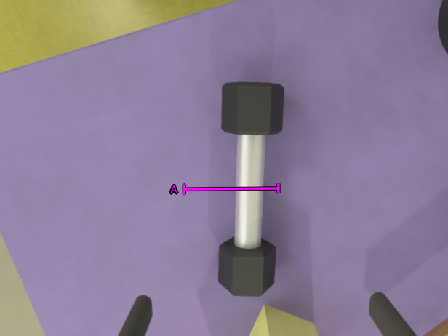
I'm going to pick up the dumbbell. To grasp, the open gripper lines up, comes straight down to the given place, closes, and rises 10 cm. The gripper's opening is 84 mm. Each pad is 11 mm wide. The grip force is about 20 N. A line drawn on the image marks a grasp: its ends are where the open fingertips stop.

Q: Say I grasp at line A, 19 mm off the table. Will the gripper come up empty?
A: No
